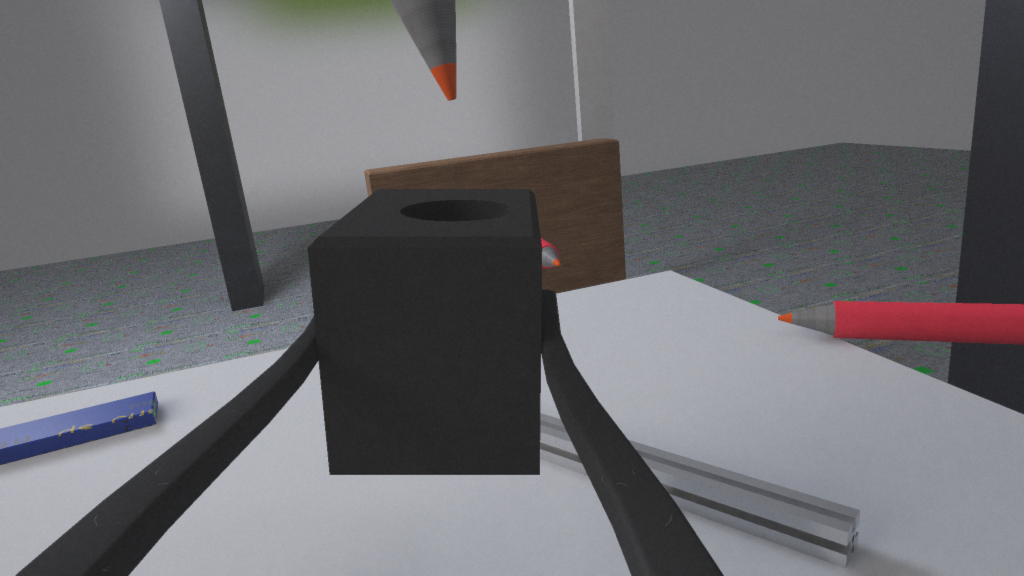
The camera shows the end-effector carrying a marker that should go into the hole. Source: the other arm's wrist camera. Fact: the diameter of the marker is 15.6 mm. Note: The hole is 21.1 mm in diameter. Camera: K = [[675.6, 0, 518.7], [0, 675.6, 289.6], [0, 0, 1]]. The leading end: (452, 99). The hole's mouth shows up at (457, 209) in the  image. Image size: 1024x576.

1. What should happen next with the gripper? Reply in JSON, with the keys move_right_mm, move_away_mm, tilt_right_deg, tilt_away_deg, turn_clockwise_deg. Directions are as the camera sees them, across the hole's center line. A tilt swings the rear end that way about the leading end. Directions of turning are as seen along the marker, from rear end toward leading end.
{"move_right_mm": 0.4, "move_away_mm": 2.4, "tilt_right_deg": 14, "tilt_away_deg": -12, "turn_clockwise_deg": 0}
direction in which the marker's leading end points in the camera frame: [0.26, 0.96, 0.11]
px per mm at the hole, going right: 5.4
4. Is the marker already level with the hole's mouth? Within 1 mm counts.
no
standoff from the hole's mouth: 19.8 mm
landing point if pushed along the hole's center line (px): (455, 212)
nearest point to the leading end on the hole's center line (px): (454, 98)
